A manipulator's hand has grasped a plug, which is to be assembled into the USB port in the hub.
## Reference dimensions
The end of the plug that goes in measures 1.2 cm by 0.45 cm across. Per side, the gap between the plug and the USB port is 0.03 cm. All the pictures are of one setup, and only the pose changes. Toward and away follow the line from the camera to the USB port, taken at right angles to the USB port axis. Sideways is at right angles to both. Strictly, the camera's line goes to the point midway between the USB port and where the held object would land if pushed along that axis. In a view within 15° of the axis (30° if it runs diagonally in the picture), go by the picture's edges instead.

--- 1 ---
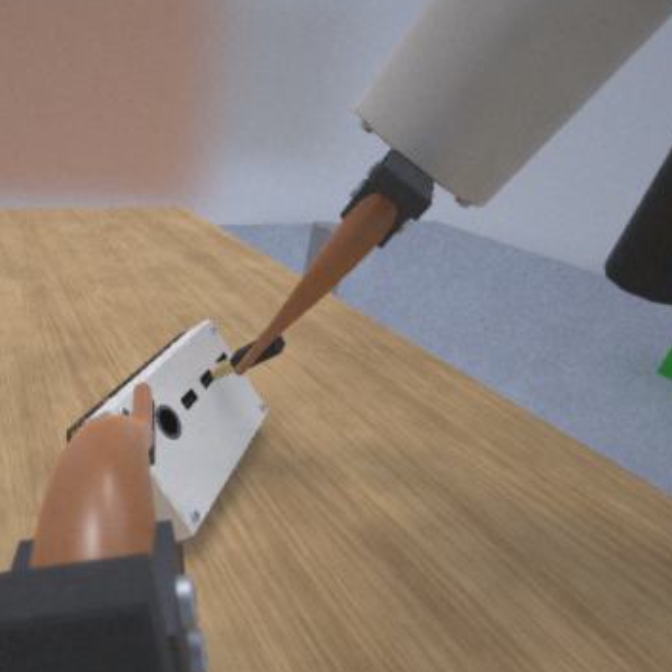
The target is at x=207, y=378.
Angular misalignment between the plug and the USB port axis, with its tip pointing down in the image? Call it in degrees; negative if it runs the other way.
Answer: -2

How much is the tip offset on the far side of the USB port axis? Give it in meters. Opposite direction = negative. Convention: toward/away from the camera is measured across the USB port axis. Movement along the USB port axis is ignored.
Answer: 0.0054

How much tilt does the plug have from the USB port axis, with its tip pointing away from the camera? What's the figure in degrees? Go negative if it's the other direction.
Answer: -2

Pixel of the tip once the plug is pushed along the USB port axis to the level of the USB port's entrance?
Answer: x=211, y=374

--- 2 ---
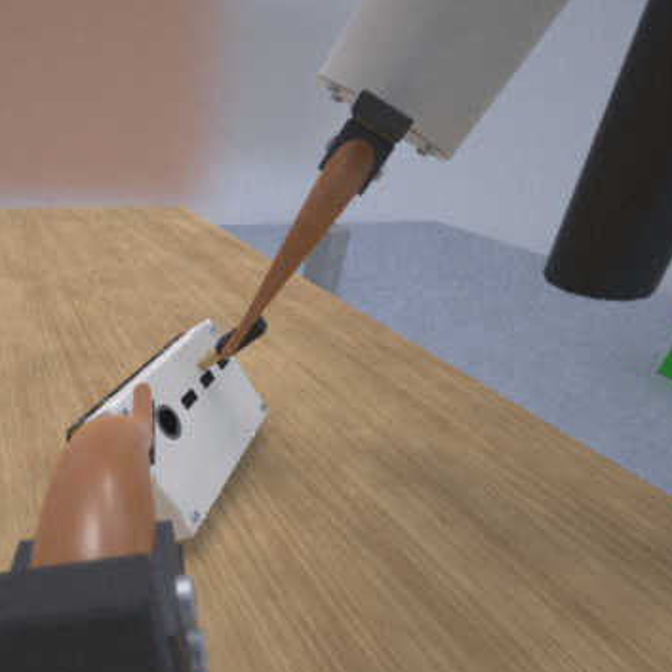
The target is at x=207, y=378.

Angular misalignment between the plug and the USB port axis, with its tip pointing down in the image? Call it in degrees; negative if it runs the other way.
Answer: 6

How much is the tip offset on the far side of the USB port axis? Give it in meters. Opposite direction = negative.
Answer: -0.0012

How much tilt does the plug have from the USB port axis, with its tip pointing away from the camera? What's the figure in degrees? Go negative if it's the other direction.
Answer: -8

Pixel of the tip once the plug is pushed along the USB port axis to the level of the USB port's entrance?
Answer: x=198, y=365

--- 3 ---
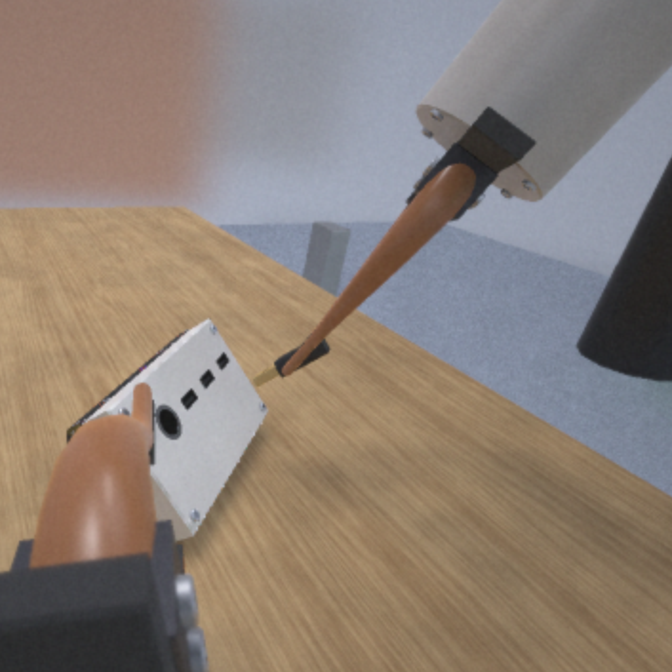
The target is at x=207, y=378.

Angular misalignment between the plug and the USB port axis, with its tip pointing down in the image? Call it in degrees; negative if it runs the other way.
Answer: 2

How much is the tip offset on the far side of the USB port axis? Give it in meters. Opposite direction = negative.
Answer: 0.0063

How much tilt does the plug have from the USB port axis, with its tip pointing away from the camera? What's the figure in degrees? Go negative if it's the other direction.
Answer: -11

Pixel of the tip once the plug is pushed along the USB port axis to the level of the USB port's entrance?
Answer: x=223, y=396
